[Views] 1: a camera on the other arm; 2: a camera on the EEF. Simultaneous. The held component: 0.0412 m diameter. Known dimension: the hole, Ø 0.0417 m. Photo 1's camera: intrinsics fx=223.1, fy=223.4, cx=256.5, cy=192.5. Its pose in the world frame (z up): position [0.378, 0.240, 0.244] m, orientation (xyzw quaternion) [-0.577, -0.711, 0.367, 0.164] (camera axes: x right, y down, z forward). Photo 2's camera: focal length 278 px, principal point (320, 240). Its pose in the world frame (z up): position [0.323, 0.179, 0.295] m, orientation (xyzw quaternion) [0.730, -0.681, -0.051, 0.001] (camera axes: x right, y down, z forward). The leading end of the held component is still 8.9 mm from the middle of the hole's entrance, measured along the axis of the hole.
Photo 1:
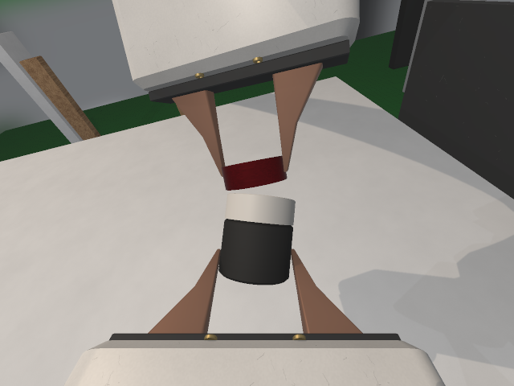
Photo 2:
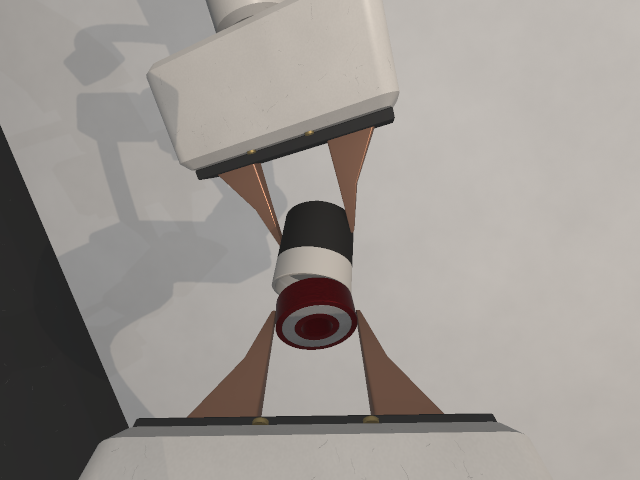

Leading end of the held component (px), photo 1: (256, 183)
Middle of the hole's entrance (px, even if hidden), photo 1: (261, 197)
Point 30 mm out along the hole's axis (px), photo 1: (265, 154)
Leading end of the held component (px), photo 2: (314, 304)
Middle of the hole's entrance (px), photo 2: (311, 291)
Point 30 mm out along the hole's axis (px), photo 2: (304, 345)
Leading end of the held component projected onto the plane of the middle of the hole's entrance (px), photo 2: (316, 288)
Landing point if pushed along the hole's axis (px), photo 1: (255, 196)
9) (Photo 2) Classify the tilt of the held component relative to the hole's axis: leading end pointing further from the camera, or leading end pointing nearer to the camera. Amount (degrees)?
18.8 degrees further
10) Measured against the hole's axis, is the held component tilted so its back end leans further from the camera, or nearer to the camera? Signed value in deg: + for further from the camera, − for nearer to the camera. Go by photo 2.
-18.8
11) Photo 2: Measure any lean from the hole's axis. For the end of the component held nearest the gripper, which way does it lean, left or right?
right
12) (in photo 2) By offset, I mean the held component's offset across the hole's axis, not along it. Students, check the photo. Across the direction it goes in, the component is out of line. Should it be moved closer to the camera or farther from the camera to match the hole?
Farther
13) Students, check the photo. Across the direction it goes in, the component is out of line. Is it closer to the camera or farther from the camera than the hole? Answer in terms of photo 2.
Closer
